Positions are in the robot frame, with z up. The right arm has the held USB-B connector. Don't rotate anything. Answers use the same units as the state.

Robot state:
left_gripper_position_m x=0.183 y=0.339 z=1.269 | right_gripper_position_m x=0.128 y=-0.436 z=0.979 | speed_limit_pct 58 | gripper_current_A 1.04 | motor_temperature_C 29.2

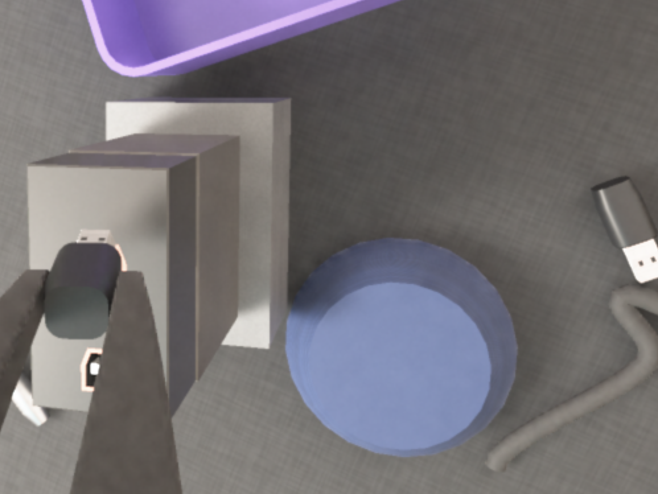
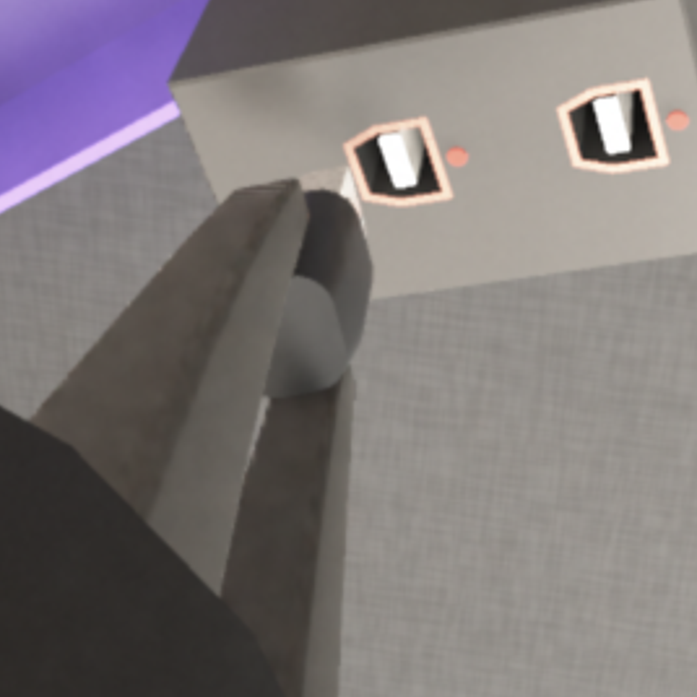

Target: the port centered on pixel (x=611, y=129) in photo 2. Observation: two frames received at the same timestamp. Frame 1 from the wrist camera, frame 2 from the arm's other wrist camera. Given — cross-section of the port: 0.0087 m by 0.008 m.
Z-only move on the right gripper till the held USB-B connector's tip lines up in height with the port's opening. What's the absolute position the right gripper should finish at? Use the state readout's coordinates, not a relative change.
x=0.128 y=-0.436 z=0.971
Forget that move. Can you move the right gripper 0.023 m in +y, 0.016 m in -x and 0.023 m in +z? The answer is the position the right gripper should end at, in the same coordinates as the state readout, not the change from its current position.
x=0.112 y=-0.413 z=1.002
